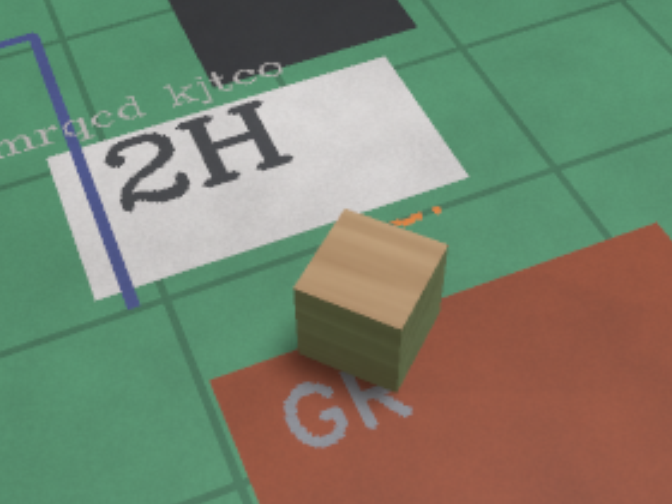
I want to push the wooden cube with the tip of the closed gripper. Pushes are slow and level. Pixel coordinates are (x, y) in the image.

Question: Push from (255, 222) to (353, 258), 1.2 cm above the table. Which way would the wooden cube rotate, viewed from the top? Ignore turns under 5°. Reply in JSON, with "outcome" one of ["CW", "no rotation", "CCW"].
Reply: {"outcome": "CW"}
